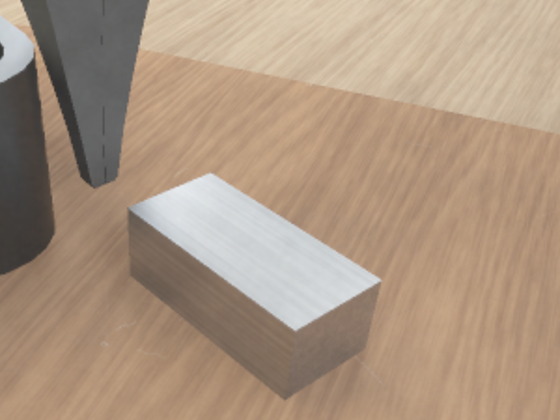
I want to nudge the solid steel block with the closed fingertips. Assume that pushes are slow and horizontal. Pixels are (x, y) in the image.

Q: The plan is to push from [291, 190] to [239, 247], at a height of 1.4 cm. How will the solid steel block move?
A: It slides, and turns counterclockwise by about 10° (seen from above).
